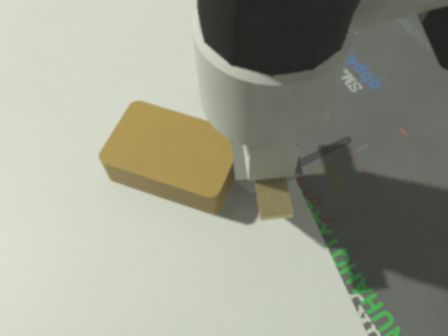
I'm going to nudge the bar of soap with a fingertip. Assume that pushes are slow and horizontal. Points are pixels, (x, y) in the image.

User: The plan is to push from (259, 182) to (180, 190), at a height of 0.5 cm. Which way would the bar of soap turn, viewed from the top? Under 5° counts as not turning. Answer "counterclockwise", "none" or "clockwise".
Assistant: clockwise

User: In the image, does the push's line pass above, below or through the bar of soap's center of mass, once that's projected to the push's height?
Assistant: Below it
